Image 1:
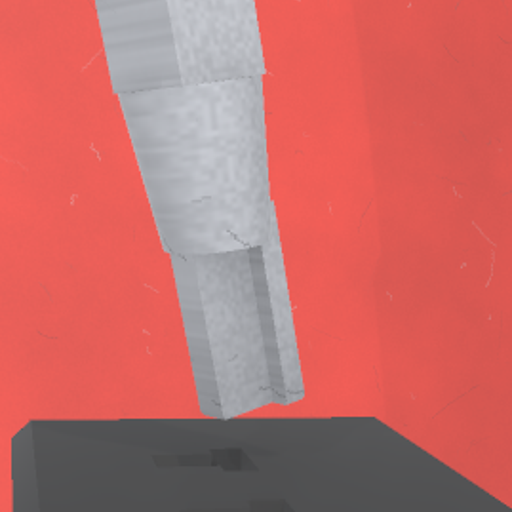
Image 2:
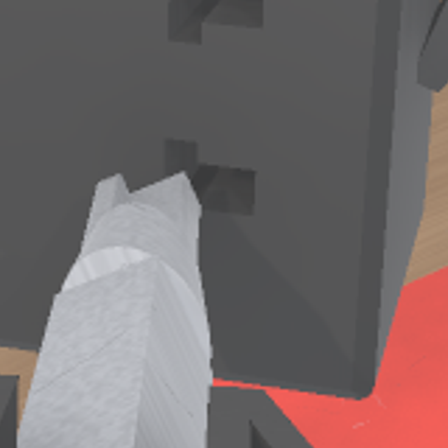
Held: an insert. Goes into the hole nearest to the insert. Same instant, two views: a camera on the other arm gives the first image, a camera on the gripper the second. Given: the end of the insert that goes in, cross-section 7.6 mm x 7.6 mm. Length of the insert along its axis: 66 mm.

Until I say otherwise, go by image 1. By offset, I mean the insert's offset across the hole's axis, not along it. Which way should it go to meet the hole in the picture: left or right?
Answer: Left
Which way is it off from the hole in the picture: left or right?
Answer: Right
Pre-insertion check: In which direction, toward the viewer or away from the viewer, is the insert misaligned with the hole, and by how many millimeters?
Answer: Away from the viewer, 1 mm
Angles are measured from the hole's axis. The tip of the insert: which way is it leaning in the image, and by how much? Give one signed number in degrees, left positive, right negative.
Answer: -11°
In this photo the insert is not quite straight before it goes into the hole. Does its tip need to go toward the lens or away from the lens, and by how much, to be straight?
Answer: Toward the lens, 6°
